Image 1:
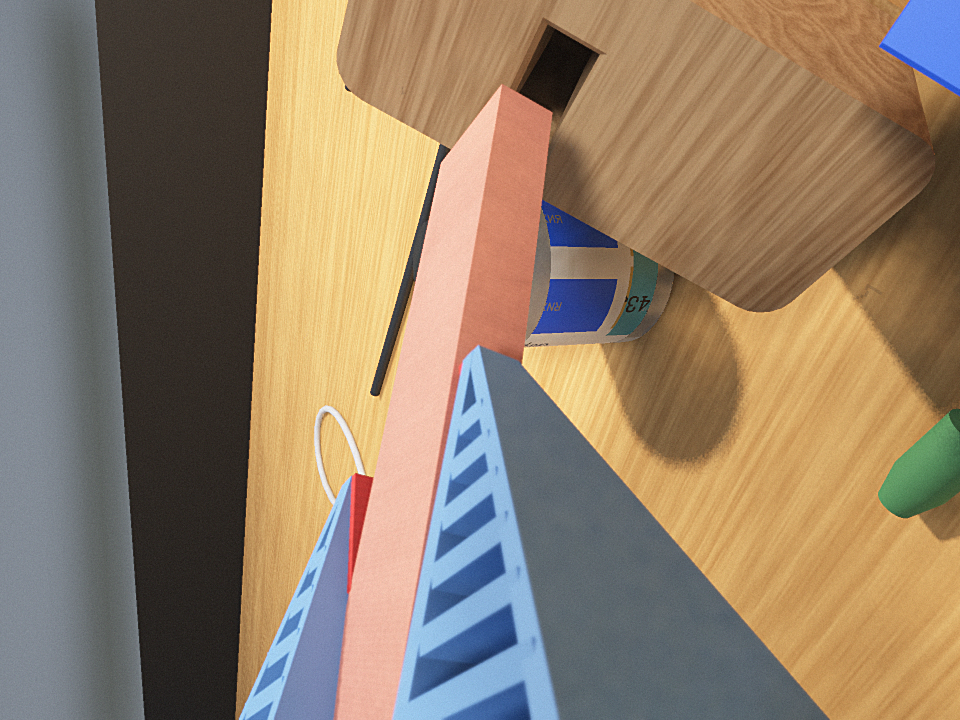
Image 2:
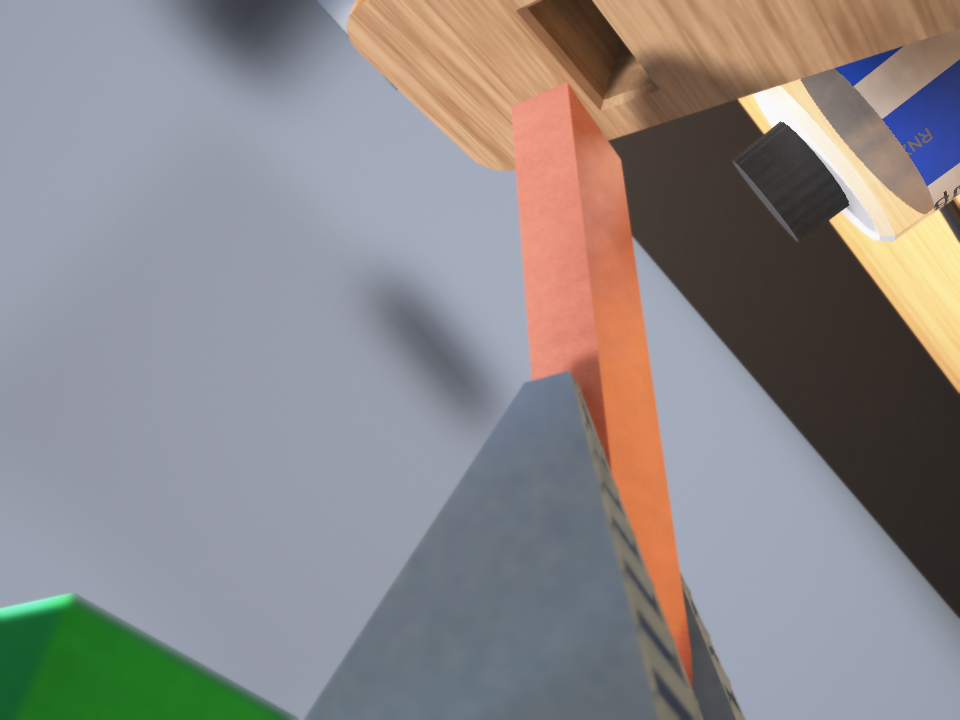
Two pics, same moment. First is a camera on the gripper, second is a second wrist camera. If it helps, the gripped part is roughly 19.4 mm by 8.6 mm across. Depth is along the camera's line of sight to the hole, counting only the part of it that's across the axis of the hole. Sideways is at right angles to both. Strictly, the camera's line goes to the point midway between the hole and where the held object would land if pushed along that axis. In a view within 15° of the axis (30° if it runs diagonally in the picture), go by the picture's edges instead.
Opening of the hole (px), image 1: (543, 97)
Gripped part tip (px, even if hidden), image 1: (494, 134)
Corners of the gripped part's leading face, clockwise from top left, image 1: (505, 87), (542, 108), (484, 174), (451, 157)
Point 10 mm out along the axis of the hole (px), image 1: (527, 128)
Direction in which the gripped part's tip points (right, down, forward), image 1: [0.13, -0.88, 0.45]
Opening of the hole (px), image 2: (590, 51)
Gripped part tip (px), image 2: (568, 128)
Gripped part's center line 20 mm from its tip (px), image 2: (581, 244)
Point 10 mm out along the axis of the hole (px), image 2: (575, 104)
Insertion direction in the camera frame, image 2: [0.26, -0.89, 0.38]
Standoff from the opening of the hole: 9.7 mm
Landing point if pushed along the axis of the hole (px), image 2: (582, 78)
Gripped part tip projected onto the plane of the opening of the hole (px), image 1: (511, 104)
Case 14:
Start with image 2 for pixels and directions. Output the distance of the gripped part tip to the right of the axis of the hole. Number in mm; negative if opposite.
-0.1
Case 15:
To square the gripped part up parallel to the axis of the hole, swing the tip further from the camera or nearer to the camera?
Nearer
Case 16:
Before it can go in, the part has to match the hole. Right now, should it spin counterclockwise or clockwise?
counterclockwise
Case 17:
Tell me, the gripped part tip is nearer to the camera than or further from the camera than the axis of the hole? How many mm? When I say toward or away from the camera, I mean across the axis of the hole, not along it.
5.7 mm further
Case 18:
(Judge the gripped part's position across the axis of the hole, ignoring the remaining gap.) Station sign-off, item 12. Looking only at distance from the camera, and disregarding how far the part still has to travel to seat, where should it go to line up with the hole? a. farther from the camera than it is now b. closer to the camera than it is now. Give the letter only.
b
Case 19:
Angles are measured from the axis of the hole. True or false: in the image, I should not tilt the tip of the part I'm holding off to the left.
True
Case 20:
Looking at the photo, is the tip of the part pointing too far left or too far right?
It's pointing too far left.
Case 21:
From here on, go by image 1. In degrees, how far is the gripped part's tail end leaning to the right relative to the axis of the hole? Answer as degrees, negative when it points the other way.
+15
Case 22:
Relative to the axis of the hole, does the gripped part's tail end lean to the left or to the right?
Right
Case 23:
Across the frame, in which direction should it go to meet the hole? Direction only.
right
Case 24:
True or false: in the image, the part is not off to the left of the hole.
False
